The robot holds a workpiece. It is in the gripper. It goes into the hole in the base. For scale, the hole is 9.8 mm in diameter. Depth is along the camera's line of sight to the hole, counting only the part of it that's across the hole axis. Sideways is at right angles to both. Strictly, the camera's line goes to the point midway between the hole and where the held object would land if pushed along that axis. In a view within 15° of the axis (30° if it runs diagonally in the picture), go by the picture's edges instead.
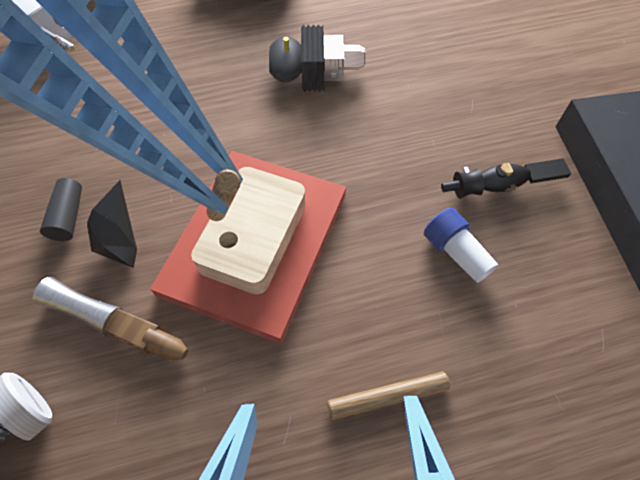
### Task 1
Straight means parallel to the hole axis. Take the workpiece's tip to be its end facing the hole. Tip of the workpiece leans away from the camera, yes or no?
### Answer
Yes

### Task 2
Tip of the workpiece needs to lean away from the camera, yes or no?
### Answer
No

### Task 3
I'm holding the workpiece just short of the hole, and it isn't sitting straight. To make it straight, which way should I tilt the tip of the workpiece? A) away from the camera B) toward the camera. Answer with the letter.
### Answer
B

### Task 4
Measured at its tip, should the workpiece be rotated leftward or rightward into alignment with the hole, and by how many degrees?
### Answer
Rightward, 7°

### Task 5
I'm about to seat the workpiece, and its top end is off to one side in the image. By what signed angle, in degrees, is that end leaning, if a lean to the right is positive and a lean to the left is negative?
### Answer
7°

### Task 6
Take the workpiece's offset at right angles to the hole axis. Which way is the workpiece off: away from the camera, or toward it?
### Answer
away

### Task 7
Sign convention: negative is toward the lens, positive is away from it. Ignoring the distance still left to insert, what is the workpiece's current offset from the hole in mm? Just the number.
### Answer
0.9

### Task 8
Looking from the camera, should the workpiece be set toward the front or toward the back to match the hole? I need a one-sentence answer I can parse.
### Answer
It should be set toward the front.

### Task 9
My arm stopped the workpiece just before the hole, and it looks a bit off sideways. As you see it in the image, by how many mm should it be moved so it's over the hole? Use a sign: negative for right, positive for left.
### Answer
-1.3 mm

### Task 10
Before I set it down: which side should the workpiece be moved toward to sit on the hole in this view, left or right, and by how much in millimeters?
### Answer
Right, 1.3 millimeters

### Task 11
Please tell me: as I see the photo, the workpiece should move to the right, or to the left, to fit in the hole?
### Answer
To the right
